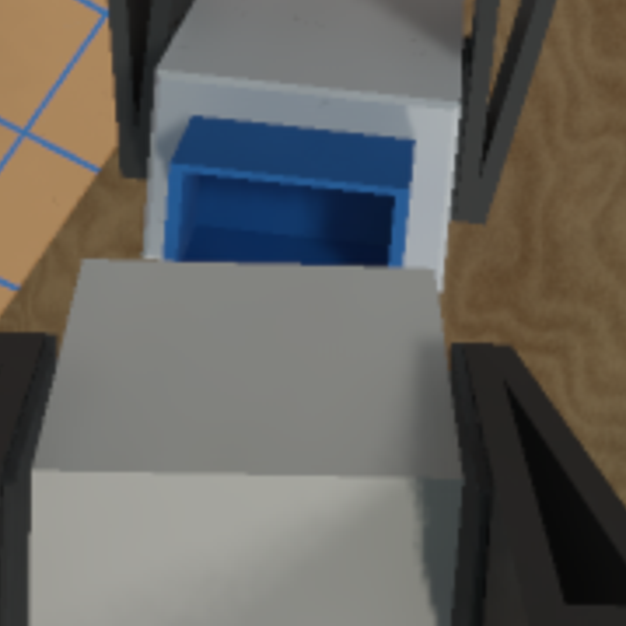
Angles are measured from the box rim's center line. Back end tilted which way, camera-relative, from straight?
Away from the camera.

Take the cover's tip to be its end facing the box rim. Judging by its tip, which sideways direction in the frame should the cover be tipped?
Right

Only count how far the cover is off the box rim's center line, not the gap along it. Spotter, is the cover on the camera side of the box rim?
Yes

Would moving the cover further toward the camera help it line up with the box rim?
No

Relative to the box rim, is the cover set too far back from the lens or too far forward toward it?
Too far forward toward the lens, 5 mm.
